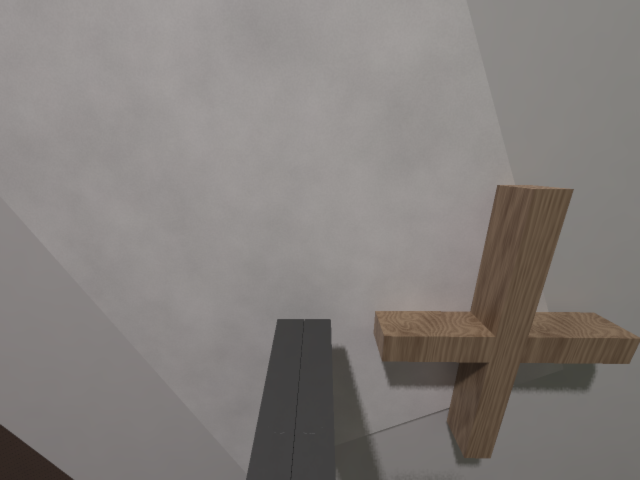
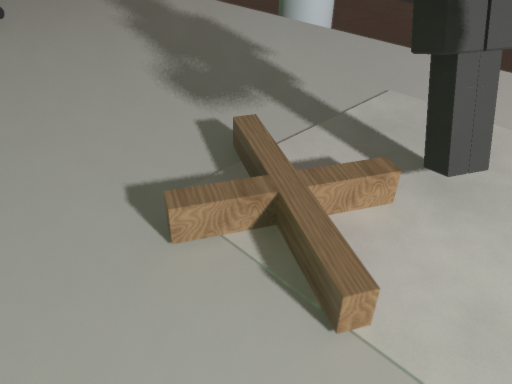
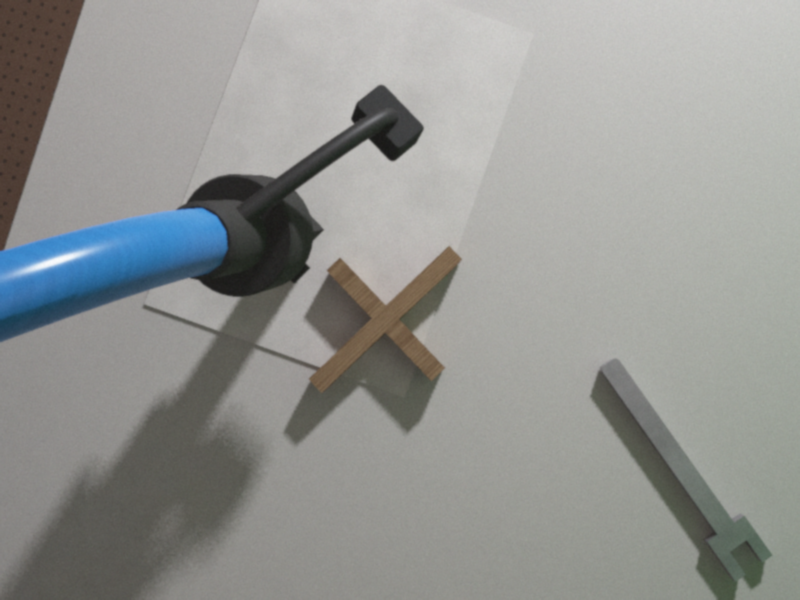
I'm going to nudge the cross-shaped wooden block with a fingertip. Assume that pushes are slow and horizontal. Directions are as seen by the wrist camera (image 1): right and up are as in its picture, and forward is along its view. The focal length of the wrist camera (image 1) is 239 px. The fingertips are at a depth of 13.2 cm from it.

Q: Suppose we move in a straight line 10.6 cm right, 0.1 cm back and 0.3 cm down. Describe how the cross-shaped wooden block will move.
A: It slides along with almost no turn.

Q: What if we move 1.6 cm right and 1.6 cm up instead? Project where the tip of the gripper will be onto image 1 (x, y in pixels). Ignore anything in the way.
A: (333, 301)

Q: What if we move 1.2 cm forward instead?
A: (306, 323)
